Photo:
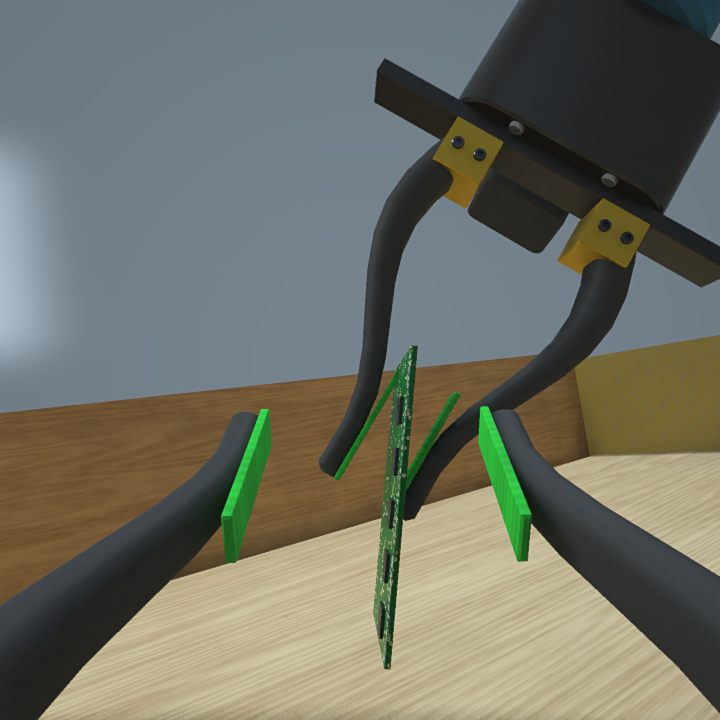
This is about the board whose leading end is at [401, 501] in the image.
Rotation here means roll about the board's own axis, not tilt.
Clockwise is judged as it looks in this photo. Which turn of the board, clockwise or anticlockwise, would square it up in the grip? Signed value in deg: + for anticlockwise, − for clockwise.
-25
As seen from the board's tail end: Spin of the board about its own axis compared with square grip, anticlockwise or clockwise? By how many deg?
25° clockwise
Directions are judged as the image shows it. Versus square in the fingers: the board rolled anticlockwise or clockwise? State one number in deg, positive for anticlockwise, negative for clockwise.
+25
